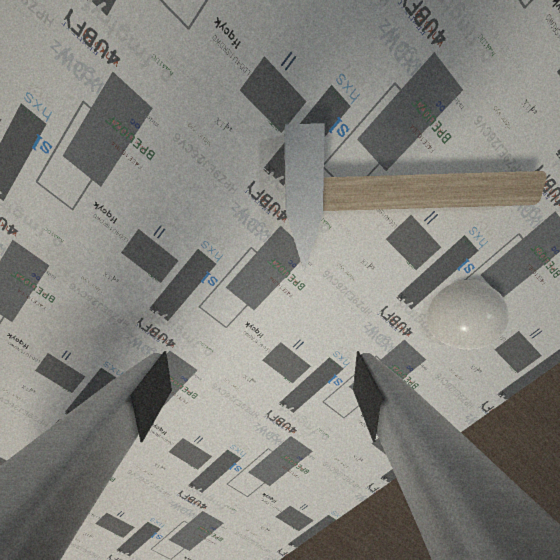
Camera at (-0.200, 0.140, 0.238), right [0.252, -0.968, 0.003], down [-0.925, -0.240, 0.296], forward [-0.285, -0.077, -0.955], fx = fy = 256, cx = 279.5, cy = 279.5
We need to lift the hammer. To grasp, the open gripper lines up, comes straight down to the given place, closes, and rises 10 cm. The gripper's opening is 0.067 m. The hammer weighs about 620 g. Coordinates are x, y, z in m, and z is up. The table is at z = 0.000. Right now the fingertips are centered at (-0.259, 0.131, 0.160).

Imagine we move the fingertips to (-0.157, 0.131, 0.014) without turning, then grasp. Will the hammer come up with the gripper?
Yes.

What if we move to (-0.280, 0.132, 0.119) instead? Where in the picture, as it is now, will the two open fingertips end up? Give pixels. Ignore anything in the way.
(193, 354) and (318, 354)

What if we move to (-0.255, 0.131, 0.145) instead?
(184, 341) and (347, 341)

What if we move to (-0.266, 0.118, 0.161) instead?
(199, 398) and (382, 398)

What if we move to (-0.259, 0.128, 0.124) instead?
(204, 326) and (339, 326)
